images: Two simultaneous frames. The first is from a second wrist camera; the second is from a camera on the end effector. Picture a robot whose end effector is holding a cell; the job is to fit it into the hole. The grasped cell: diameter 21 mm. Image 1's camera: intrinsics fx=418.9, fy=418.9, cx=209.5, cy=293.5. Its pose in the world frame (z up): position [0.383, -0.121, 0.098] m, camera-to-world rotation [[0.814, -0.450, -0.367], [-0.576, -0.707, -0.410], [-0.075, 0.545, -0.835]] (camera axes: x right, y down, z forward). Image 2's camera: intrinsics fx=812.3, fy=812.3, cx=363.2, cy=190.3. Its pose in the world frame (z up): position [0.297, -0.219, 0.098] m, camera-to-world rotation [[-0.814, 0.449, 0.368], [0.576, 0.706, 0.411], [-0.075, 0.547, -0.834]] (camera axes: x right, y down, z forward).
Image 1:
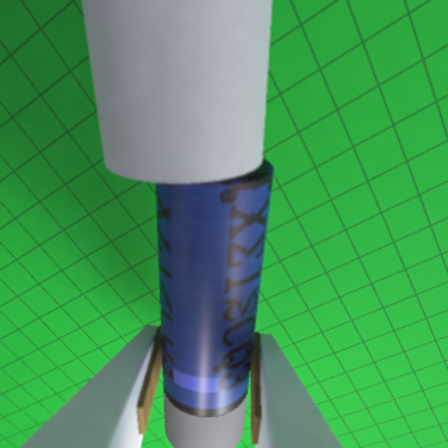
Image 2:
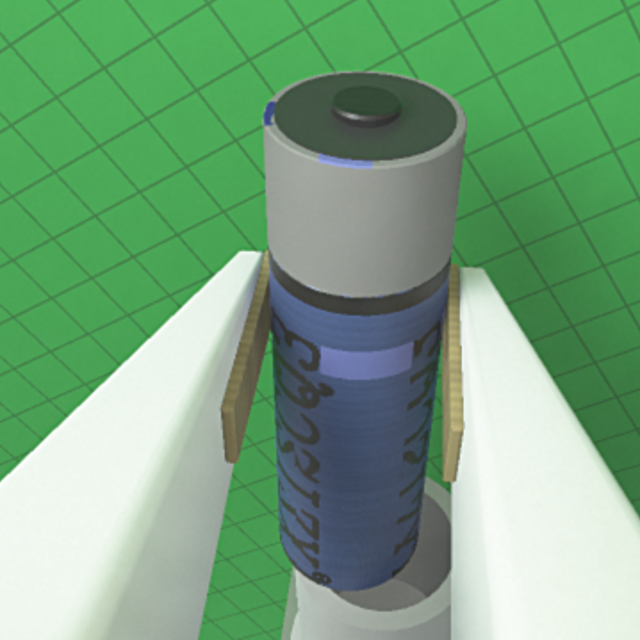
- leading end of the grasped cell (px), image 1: [214, 162]
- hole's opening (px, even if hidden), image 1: [184, 158]
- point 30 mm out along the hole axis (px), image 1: [189, 301]
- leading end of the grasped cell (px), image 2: [349, 525]
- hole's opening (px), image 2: [383, 540]
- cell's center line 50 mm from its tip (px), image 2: [359, 264]
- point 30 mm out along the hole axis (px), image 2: [384, 401]
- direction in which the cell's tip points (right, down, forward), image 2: [-0.03, 0.83, 0.55]
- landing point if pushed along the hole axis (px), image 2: [349, 530]
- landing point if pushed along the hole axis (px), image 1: [214, 156]

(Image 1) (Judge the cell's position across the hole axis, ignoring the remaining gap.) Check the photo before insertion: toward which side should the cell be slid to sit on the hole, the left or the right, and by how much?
The left, 5 mm

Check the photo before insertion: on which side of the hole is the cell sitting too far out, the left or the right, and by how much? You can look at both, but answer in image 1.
The right, 5 mm

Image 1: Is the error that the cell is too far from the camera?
Yes

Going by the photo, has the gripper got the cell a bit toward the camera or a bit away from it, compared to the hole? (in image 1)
A bit away from the camera, 1 mm.

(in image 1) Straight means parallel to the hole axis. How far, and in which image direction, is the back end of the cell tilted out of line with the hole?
2° to the left

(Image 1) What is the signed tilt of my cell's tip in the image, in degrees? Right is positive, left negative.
2°

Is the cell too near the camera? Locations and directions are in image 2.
No

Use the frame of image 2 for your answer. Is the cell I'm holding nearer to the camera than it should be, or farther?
It's farther than it should be.
